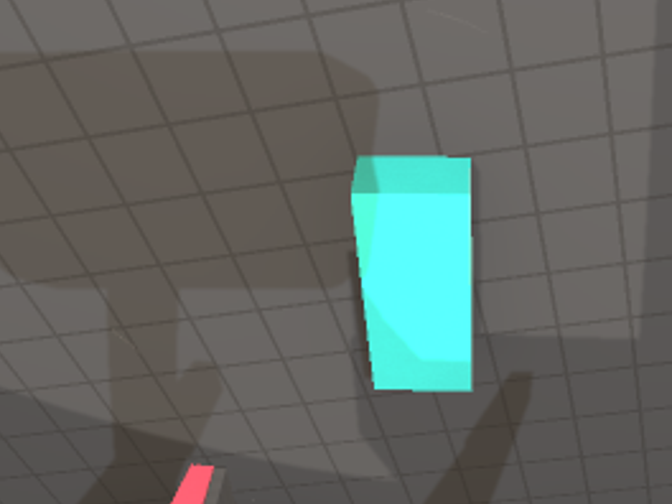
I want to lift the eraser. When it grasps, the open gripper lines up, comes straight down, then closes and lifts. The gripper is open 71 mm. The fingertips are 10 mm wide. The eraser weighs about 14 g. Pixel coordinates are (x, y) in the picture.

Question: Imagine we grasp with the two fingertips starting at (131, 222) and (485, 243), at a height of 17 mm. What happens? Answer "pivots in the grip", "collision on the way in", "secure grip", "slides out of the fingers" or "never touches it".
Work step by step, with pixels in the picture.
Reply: Way in: clear.
Between the pads: nothing. They close 4 mm short of it.
Answer: never touches it
